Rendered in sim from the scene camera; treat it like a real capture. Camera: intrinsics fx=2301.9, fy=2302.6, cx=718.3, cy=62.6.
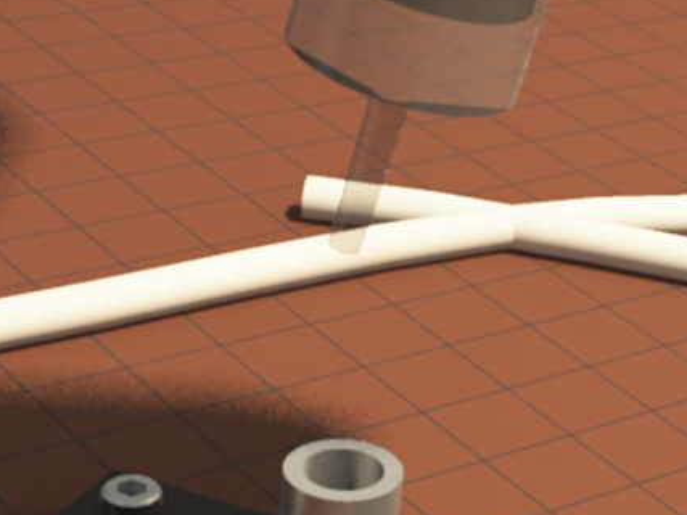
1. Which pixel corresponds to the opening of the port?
(343, 469)
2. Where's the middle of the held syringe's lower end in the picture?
(344, 247)
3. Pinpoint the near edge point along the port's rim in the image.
(341, 490)
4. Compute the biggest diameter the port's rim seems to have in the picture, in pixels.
83 px
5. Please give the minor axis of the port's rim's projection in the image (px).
42 px
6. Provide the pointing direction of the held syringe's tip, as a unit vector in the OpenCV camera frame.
[-0.32, 0.90, 0.30]
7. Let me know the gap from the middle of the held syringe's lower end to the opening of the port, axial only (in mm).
22.5 mm
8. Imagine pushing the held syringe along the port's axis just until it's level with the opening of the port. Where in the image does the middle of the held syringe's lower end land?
(325, 465)
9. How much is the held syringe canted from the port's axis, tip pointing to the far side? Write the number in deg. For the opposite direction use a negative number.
0.1
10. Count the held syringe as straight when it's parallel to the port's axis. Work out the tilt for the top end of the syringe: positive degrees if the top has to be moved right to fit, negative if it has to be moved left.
-11.3°
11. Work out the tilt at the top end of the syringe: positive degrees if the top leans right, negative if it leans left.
+11.3°
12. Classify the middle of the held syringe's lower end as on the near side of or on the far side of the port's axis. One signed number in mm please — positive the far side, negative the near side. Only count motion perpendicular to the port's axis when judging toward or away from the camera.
0.5
